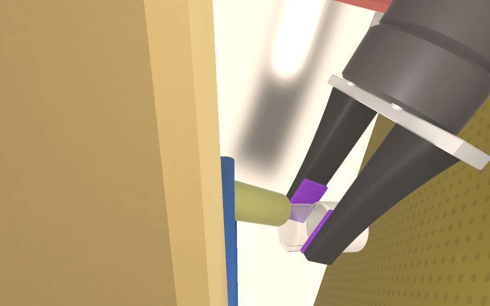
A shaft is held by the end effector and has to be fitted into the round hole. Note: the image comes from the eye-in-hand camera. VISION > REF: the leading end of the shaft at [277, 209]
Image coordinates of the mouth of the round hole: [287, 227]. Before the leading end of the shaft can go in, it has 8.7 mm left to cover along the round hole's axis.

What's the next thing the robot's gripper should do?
Tilt the shaft's rear end 6° toward the bottom of the picture and 30° further from the camera, pivoting on its tip. Shift the shaft 9.1 mm toward the bottom of the picture and 6.5 mm further from the camera. Then push it straight in.
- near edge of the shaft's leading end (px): [291, 210]
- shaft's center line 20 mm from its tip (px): [252, 204]
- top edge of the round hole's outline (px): [286, 208]
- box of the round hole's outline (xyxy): [279, 208, 295, 246]
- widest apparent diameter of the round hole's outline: 38 px
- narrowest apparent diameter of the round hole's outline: 17 px
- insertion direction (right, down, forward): [0.94, 0.07, 0.32]
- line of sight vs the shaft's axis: 36°
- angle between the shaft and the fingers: 53°
